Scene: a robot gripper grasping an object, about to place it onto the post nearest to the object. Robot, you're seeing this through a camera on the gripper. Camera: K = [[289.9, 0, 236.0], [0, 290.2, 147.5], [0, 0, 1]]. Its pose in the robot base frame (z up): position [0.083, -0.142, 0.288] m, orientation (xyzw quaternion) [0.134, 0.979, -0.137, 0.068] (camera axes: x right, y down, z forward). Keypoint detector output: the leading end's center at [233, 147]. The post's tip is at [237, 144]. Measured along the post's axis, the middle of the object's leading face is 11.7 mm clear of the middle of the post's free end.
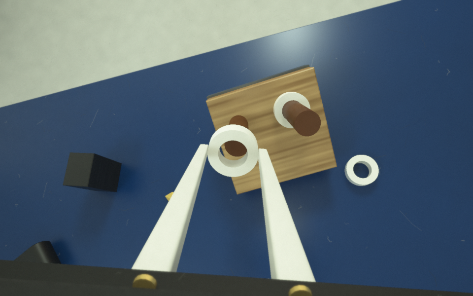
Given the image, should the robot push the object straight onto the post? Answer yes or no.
No. Swing the object's tail end 8° up in the image, pivoting on its leading end. Shift the object 2.0 mm right and 1.2 mm down in the image. Then slide it straight on.
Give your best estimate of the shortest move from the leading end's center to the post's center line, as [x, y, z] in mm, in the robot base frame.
[-1.5, 1.5, -0.9]
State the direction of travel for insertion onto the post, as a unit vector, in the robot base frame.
[0.00, -0.52, -0.86]
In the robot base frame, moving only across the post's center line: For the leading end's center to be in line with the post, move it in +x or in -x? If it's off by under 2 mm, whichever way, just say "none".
none
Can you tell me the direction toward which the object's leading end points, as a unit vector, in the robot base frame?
[-0.04, -0.62, -0.78]
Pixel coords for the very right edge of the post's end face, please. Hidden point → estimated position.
[250, 144]
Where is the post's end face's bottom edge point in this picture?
[237, 156]
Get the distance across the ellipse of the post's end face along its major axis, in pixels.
26
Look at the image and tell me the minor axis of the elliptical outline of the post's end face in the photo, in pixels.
25
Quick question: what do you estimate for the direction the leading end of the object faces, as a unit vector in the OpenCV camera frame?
[0.02, -0.39, 0.92]
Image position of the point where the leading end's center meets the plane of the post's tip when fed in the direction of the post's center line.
[234, 142]
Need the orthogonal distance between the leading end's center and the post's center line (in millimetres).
2.3
